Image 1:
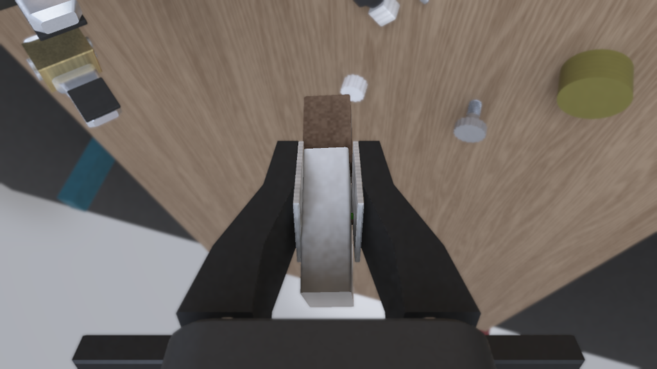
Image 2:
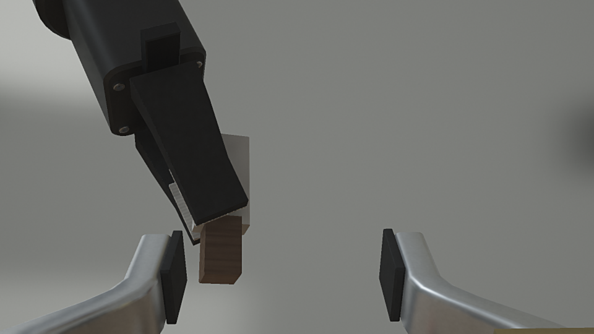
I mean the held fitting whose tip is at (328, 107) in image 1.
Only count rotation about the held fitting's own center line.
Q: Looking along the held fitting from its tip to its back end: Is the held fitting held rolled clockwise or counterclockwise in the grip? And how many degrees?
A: clockwise, 5°
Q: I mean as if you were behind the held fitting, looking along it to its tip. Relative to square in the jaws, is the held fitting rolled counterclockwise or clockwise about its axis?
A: counterclockwise
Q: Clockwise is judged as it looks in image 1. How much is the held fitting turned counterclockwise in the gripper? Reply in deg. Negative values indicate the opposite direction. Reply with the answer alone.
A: 5
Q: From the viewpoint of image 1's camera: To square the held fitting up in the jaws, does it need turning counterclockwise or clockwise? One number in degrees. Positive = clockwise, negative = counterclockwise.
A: 5
